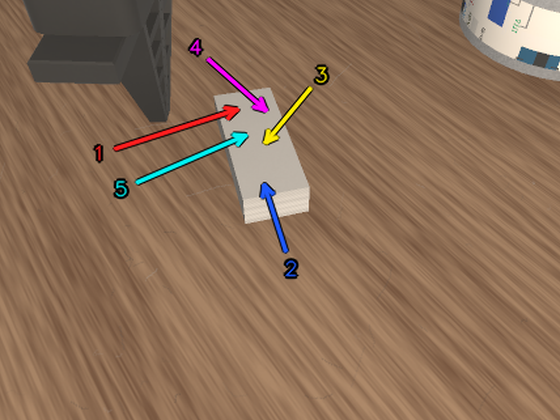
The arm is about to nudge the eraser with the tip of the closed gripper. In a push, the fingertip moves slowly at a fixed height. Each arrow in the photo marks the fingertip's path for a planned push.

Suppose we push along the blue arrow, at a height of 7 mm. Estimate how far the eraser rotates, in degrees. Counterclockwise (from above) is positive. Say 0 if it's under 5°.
0
